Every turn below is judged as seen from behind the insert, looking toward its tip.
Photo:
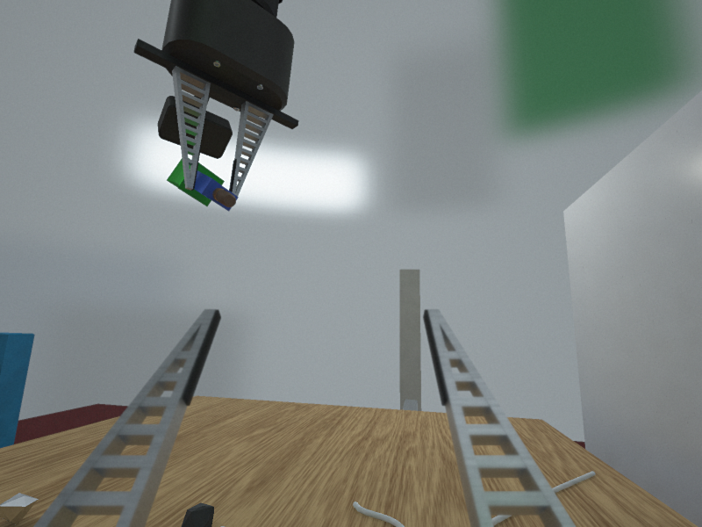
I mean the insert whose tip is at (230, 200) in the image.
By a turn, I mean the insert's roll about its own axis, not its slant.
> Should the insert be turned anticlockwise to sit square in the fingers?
no
